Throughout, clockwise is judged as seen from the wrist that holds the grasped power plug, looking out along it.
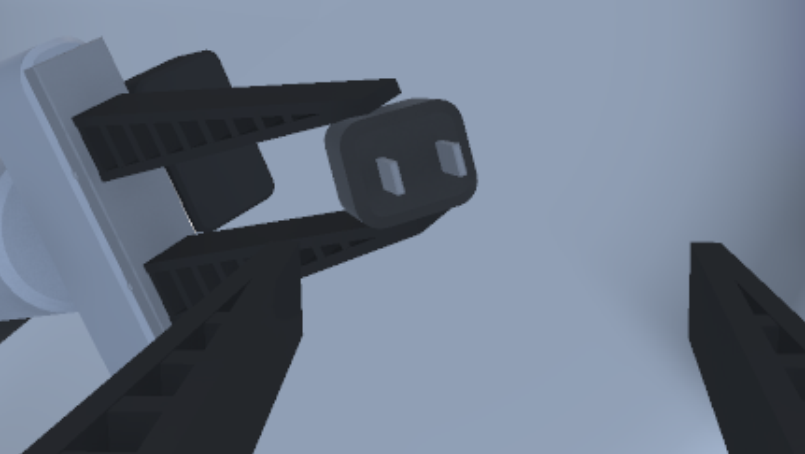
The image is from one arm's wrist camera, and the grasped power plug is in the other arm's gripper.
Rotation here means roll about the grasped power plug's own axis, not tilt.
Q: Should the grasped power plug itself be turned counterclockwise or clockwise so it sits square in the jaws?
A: clockwise
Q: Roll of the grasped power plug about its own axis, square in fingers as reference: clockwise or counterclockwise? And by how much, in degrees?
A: 10° counterclockwise
